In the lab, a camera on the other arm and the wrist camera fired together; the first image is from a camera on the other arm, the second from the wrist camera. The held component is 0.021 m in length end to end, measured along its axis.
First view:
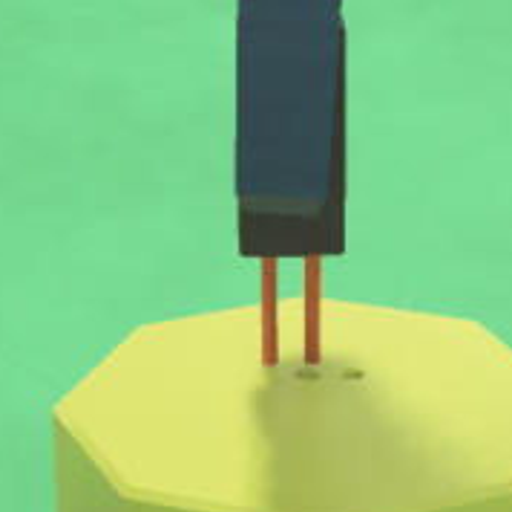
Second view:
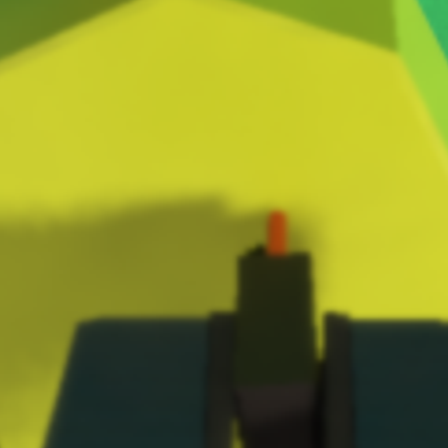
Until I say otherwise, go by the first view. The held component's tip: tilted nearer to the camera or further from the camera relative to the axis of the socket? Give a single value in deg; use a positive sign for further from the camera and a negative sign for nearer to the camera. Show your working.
If it were straight, the held component would be seen about 65° from end-on
It's seen about 65° from end-on
Its rear end leans 65 - 65 = 0°
=> 0

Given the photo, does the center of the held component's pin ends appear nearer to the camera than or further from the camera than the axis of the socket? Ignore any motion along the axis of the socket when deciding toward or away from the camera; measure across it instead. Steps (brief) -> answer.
The first view: tip at x=291, y=361, socket at x=330, y=373
The second view: tip at x=279, y=241, socket at x=261, y=280
Let g be the gap along the axis, d the offset away from the first view's camera, and s the offset to the right in the first view
s ≈ -2.3 mm
In the first view it looks 0.7 mm out along the axis: 0.9 g + 0.43 d = 0.7
In the second view it looks 0.9 mm across the axis (right is positive): 1.0 d + 0.04 s = 0.9
Solving: g = 0.3 mm, d = 1.0 mm
=> further
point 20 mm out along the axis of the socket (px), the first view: x=331, y=46
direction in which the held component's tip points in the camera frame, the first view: [0.00, 0.91, 0.41]
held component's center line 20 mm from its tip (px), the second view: x=278, y=439
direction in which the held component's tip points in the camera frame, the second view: [0.00, -0.35, 0.94]
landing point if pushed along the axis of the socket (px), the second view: x=279, y=238
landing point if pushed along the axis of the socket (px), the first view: x=291, y=366

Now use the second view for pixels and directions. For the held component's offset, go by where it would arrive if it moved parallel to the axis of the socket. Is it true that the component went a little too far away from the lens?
No

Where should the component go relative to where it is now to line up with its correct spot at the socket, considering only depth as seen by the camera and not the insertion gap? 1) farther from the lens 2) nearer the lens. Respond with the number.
1

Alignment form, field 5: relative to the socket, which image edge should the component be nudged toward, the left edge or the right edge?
Left edge

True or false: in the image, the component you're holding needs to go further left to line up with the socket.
True
